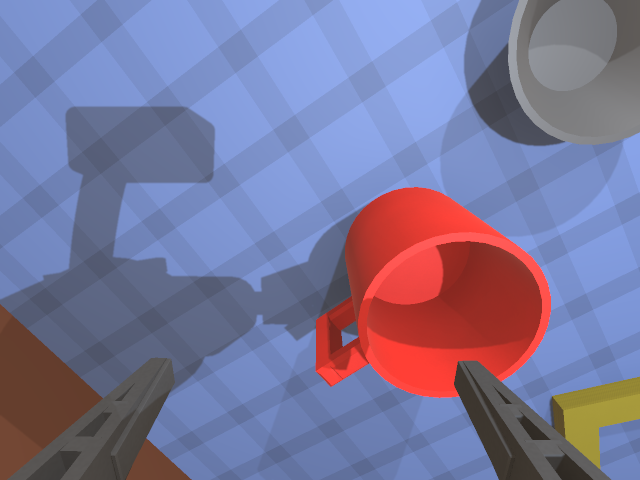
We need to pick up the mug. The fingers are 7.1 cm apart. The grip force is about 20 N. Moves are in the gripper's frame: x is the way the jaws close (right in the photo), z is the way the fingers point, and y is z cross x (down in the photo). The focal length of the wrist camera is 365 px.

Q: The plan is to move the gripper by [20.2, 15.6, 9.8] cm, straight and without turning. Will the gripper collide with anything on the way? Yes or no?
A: No

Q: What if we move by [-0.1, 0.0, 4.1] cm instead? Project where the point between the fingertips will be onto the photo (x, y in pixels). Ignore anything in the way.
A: [314, 292]

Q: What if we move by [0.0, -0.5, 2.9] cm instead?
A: [315, 297]
